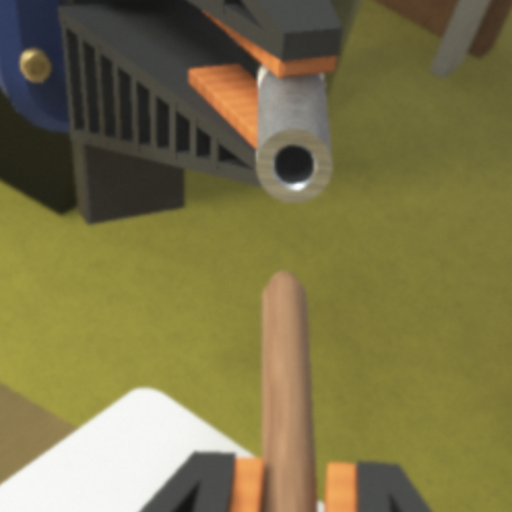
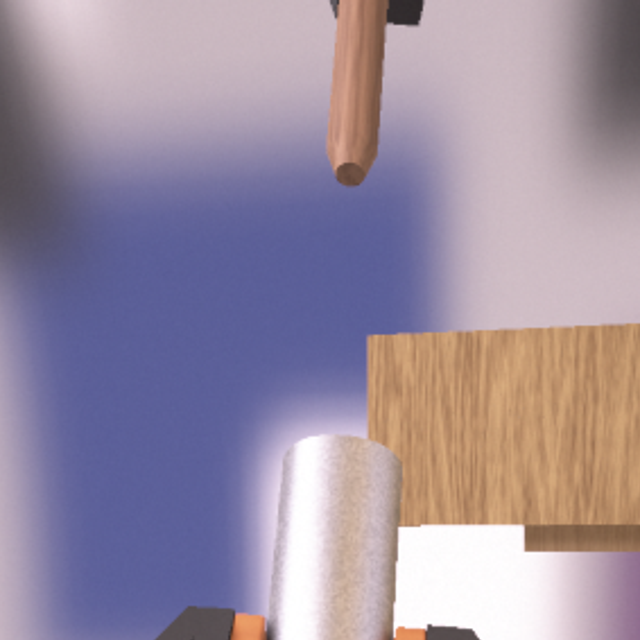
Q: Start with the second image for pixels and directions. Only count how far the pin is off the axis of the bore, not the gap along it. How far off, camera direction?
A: 1.5 mm too close to the camera.

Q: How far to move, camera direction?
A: 1.5 mm away from the camera.

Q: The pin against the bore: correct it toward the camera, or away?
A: away

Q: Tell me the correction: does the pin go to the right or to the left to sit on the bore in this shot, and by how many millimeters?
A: To the right, 1.2 millimeters

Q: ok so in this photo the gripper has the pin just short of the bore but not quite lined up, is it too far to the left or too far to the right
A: too far to the left
